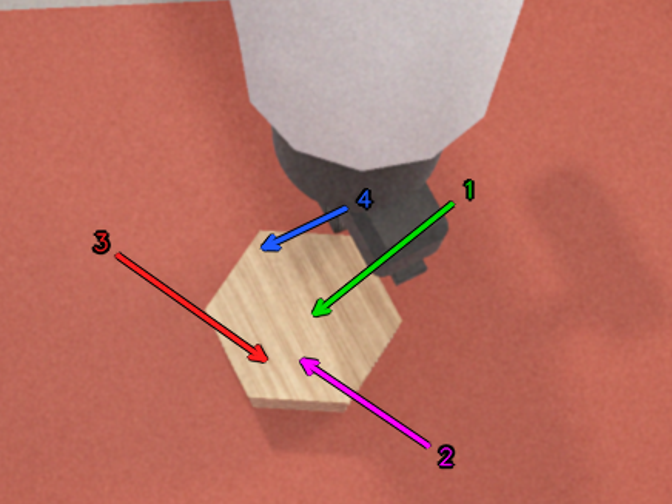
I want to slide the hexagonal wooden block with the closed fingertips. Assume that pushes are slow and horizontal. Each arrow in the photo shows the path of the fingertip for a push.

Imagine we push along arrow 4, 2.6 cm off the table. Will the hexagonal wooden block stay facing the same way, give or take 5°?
No
